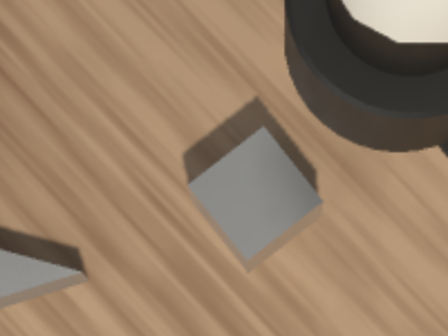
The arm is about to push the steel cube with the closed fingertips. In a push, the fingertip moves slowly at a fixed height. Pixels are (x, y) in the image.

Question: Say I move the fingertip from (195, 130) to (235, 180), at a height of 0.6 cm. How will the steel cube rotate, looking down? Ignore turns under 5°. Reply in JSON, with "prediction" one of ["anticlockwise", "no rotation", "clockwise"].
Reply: {"prediction": "no rotation"}

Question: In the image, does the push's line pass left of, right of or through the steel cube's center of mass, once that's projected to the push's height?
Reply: Through it

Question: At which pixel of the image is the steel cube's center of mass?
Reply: (255, 201)
